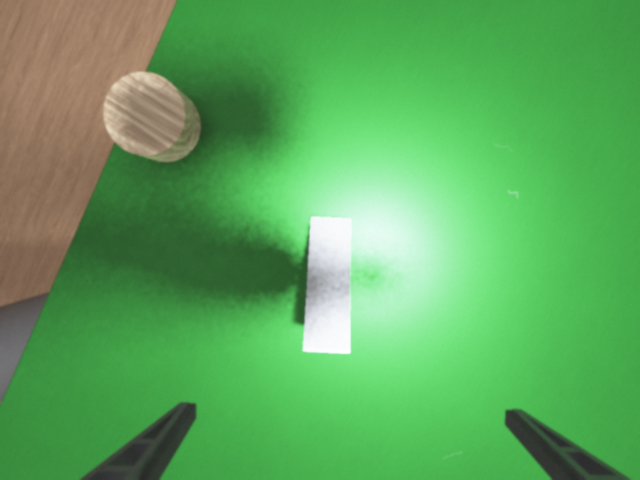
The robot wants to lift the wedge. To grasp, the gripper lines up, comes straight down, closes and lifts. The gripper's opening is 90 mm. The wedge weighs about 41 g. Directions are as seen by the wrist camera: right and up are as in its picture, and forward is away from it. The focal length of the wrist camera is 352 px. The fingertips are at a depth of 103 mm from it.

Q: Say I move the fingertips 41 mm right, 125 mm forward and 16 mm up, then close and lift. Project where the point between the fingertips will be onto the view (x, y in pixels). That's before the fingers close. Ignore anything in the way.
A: [397, 294]

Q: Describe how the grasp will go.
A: A finger hits the wedge on the way in.
